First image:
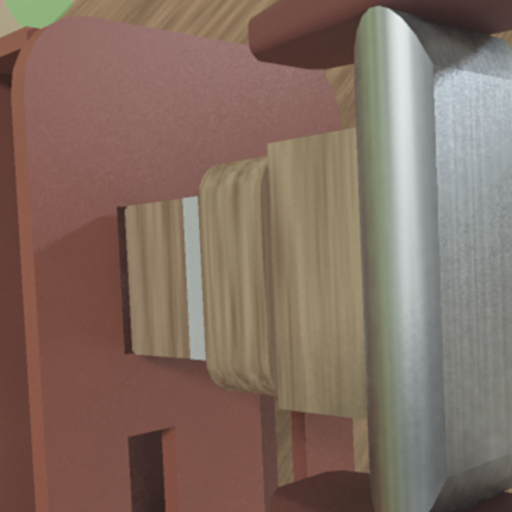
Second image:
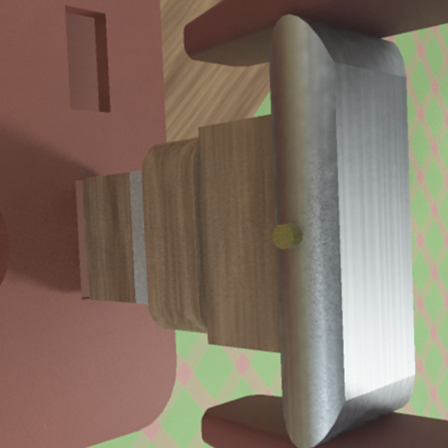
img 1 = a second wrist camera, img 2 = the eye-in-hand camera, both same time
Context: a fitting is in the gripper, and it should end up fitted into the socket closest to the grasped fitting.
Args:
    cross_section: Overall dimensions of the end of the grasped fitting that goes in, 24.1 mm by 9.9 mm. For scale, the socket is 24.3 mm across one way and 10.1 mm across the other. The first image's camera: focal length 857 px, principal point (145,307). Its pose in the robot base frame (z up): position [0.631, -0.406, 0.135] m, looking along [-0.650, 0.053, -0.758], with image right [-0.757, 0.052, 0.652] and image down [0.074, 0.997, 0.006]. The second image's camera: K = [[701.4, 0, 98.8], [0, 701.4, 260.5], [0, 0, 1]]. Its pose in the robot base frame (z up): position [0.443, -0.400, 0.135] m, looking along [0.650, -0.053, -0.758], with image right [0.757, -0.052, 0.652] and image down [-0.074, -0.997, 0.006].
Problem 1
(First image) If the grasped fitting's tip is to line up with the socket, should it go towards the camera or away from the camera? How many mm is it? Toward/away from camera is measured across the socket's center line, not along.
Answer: 0 mm
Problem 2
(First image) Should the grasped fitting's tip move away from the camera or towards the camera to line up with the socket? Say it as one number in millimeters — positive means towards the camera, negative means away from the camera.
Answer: 0
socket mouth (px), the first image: (144,279)
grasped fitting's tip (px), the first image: (150,279)
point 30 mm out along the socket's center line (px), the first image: (282,275)
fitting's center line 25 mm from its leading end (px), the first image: (264,275)
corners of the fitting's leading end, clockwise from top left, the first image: (124,210), (167,210), (174,344), (132,350)
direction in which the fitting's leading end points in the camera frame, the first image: [-0.65, -0.01, 0.76]
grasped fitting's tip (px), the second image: (102,238)
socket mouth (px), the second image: (97,238)
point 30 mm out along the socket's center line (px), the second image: (210,234)
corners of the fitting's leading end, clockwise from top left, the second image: (82,181), (117,181), (122,291), (88,296)
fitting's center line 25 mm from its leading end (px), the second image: (195,235)
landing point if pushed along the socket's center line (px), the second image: (97,238)
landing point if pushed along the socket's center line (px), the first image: (144,279)
